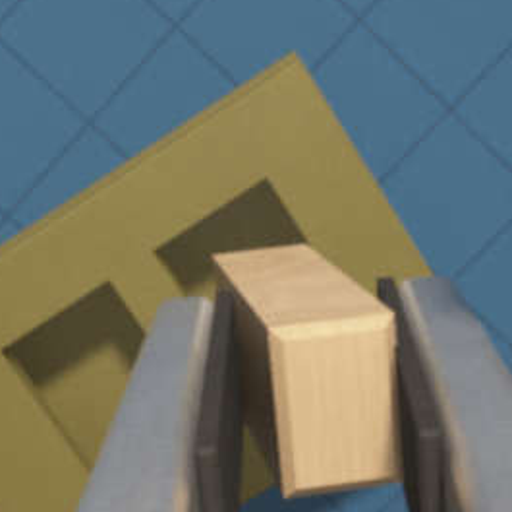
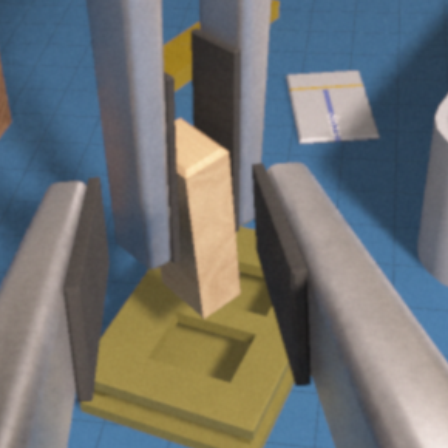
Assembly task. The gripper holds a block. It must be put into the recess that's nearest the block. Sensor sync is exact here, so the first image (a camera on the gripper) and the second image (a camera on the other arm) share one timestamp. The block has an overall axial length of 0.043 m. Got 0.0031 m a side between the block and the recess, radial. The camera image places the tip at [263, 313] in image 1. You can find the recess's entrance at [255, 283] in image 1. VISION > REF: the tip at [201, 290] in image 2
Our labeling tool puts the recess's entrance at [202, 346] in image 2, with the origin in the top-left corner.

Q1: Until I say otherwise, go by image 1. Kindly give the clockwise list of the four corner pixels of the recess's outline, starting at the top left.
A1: [152, 251], [266, 176], [355, 316], [244, 385]
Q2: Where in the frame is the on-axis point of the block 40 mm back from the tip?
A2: [333, 401]
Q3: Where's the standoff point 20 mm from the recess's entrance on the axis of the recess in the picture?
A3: [261, 326]
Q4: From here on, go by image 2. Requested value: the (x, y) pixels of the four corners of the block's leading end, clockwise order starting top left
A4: [169, 285], [197, 265], [234, 296], [204, 316]
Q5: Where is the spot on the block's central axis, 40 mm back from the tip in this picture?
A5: [184, 154]
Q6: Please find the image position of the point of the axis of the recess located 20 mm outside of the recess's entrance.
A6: [199, 282]
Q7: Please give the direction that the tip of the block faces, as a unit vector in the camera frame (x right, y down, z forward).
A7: [0.14, 0.68, 0.72]
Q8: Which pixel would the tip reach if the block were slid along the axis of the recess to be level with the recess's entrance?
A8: [203, 349]
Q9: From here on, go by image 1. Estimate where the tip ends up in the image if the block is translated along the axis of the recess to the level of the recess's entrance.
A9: [258, 274]
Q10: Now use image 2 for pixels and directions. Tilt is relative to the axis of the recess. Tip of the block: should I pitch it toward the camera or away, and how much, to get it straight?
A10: Toward, 7°
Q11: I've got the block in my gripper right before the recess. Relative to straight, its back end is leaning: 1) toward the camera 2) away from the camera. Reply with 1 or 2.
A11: 1
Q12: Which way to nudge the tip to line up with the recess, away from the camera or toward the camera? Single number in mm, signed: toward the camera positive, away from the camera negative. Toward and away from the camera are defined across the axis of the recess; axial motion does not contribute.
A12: -1
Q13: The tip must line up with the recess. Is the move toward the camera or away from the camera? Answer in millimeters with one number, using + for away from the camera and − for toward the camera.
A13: 1
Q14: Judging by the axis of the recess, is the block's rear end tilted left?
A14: Yes
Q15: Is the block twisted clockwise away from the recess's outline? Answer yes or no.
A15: Yes
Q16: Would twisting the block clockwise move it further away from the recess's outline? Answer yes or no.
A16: Yes
